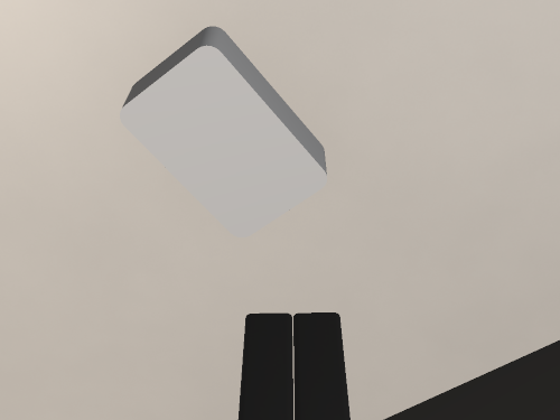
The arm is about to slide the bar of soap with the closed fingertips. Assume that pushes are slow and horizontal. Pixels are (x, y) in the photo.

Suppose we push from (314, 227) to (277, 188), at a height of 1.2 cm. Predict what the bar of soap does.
It slides along with almost no turn.
